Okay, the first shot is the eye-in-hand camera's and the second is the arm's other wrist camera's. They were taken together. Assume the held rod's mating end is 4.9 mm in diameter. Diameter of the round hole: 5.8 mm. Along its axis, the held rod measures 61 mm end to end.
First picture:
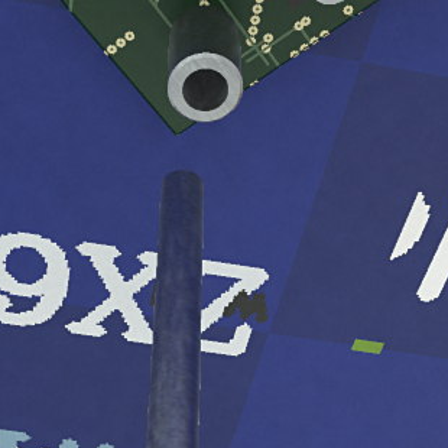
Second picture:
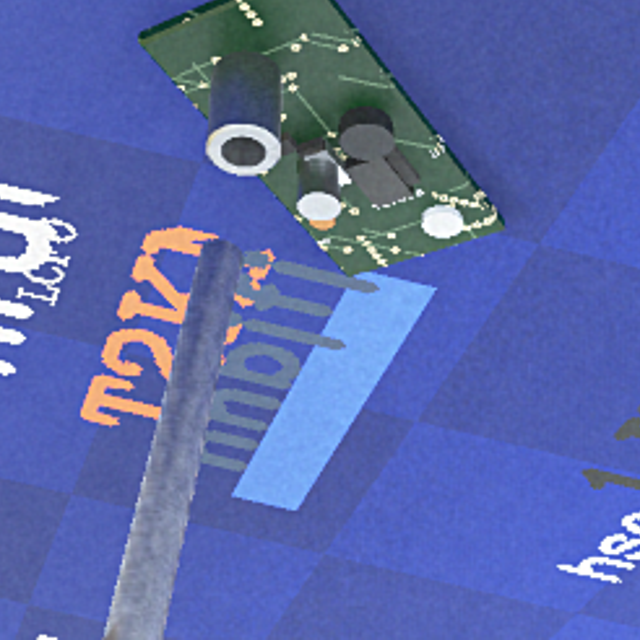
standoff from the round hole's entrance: 18 mm
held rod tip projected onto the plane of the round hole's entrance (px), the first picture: (183, 105)
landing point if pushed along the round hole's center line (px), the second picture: (228, 135)

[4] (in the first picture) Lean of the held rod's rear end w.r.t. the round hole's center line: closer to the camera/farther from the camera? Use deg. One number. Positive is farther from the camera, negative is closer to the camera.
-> 8.1
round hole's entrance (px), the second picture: (243, 152)

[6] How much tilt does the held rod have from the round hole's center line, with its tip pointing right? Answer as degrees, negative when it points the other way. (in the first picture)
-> 1.4
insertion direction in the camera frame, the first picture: [0.02, -0.73, 0.68]
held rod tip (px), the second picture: (222, 253)
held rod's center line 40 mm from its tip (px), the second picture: (138, 615)
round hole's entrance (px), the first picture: (205, 90)

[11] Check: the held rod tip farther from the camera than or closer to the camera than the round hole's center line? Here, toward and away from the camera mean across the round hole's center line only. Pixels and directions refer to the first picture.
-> farther

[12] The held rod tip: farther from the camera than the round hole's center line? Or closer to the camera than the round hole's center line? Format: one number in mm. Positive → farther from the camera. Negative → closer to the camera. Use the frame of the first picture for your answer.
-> 2
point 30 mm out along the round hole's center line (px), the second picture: (234, 366)
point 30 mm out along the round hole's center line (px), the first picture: (208, 235)
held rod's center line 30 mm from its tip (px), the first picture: (174, 398)
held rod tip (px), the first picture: (182, 186)

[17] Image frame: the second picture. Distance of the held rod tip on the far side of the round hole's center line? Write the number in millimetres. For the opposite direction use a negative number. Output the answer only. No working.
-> -3

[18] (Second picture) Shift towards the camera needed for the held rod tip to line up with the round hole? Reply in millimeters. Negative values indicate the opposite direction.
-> -3
